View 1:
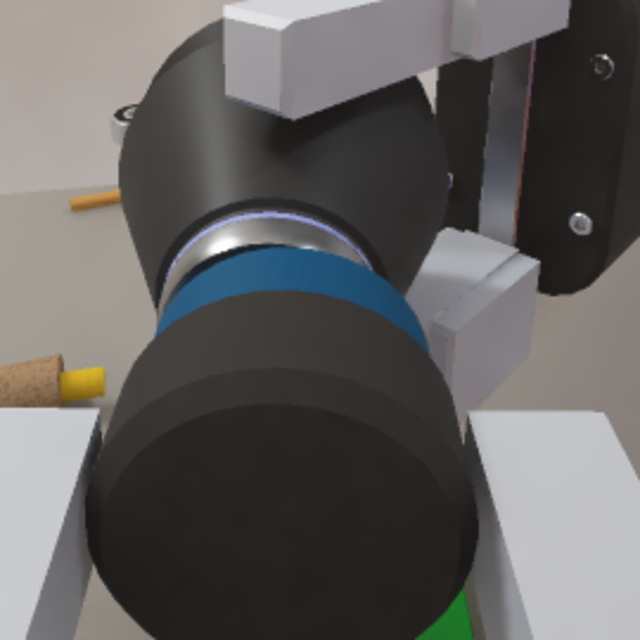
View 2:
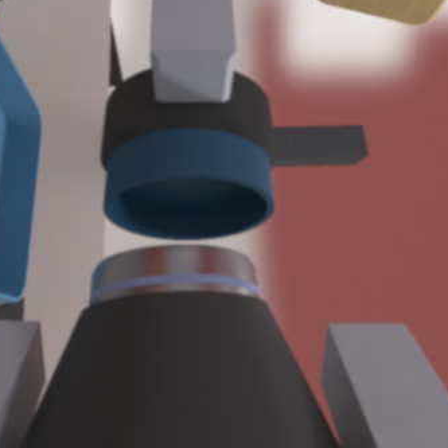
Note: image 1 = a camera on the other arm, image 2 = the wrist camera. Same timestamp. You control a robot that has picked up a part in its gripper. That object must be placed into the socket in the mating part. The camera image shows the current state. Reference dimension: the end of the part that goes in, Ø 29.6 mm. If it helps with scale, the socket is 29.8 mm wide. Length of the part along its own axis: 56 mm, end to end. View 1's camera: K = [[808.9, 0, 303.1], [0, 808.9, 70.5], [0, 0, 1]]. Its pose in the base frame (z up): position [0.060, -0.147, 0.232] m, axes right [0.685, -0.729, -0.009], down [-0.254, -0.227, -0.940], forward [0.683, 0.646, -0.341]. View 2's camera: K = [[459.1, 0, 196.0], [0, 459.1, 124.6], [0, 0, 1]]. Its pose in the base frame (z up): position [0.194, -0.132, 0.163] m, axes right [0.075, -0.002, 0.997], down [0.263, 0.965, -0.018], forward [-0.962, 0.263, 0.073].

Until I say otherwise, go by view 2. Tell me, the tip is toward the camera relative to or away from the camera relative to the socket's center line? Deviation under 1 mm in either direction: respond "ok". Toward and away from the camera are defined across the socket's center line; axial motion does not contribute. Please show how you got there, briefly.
View 2: tip at (174, 268), socket at (189, 212)
View 1: tip at (269, 338), socket at (290, 371)
Let g be the gap along the axis, d the offset away from view 2's camera, and s the offset to the right in view 2
s ≈ -2.8 mm
In view 2 it looks 10.1 mm out along the axis: 0.93 g + 0.38 d + 0.01 s = 10.1
In view 1 it looks -2.9 mm across the axis (right is positive): -1.0 d - 0.04 s = -2.9
Solving: g = 9.7 mm, d = 3.0 mm
Final answer: away
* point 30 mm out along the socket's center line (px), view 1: (298, 240)
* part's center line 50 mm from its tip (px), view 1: (285, 164)
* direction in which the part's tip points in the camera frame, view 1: [-0.02, 0.34, -0.94]
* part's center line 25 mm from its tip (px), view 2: (178, 432)
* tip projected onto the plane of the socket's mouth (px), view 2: (174, 218)
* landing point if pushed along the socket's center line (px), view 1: (264, 390)
